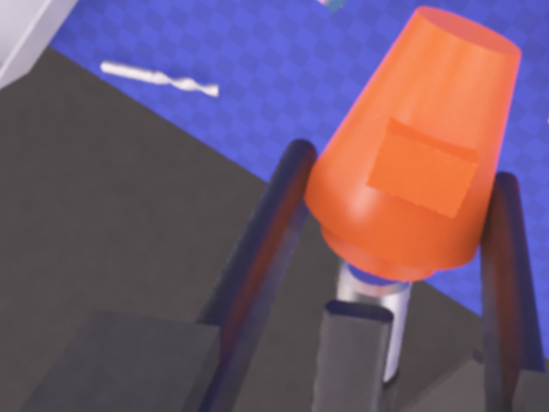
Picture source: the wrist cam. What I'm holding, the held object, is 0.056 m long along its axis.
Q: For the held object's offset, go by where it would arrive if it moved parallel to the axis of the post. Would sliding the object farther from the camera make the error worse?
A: No

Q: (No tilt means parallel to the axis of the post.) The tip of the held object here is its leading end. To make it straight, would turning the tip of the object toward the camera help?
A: No

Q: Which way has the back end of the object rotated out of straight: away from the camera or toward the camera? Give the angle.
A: Away from the camera, 4°

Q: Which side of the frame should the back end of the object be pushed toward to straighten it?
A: Left

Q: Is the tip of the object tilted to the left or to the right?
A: The tip is tilted to the left.

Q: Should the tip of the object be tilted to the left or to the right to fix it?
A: The tip should be tilted to the right.
